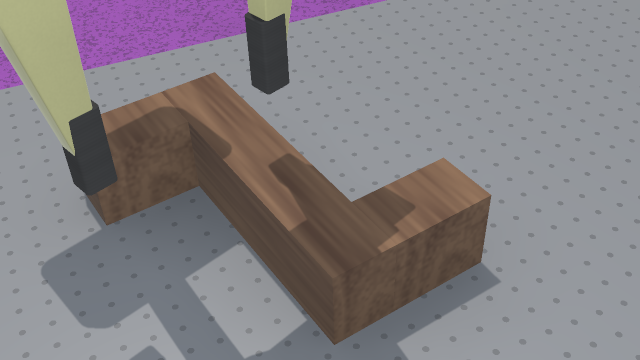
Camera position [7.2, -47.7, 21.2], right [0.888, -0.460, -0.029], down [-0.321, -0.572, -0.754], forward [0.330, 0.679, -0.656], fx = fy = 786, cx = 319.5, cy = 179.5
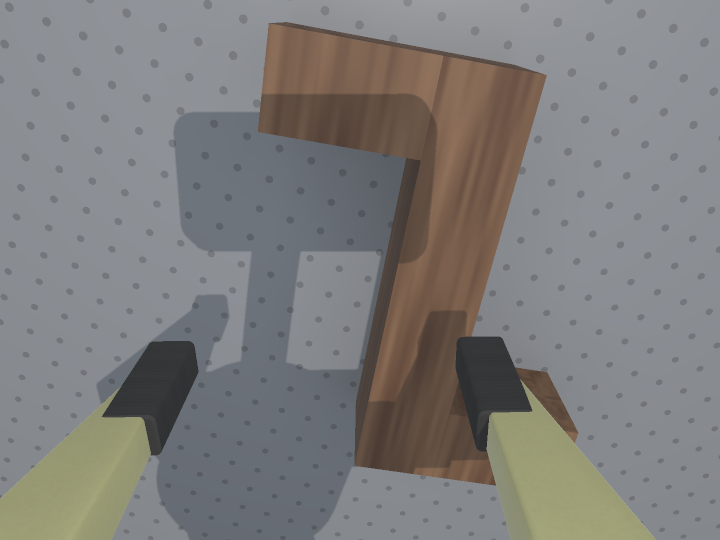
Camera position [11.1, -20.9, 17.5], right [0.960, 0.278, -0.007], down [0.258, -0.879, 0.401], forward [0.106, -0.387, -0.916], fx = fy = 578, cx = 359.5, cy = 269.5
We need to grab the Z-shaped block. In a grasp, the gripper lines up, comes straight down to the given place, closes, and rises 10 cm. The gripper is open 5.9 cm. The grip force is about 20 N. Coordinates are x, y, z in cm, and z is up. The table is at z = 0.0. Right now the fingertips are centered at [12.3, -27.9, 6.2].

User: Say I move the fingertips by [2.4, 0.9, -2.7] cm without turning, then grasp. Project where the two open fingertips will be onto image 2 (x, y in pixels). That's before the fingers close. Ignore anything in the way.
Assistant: [319, 297] and [539, 293]

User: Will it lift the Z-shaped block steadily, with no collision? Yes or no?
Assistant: No
